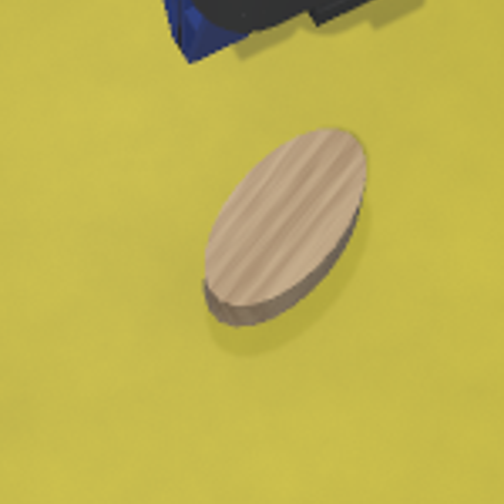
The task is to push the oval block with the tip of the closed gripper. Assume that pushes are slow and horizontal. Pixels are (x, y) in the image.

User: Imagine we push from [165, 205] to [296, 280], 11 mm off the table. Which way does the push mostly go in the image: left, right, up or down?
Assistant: right

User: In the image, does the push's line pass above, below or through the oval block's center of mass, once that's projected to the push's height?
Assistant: Below it

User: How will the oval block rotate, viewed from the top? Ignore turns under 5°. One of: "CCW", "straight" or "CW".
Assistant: CCW
